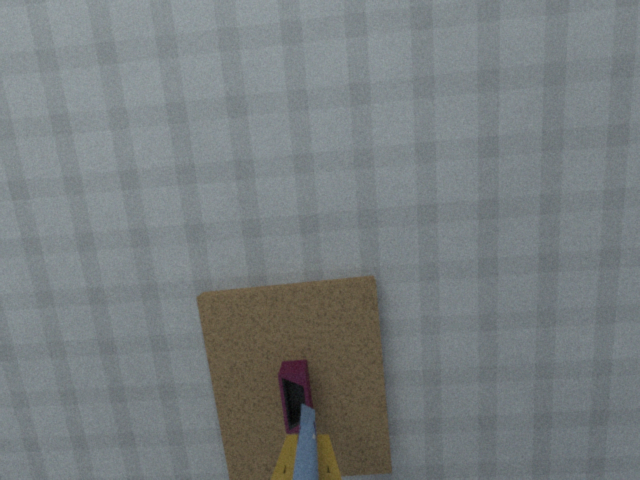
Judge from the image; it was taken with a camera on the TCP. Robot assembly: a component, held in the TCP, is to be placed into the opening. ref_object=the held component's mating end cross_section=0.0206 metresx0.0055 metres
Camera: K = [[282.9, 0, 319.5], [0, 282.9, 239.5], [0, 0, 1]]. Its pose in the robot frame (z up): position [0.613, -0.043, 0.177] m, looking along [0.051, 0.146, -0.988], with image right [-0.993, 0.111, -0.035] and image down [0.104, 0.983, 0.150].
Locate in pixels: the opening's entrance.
(295, 403)

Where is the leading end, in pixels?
(308, 424)

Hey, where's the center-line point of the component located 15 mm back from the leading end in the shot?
(307, 456)

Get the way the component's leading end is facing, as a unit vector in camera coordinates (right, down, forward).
[-0.01, -0.16, 0.99]

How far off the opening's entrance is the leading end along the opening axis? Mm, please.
9.8 mm

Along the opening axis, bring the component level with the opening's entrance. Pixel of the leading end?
(310, 407)

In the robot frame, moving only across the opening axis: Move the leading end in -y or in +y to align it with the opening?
-y

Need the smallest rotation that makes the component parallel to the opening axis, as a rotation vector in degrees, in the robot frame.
[1, 3, 0]

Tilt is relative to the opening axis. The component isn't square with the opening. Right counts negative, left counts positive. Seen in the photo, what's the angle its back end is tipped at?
-3°

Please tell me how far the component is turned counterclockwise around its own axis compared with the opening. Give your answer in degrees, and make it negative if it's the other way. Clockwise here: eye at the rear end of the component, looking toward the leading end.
-6

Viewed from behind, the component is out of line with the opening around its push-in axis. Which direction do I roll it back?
Counterclockwise

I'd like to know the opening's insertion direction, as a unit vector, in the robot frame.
[0.00, 0.00, -1.00]
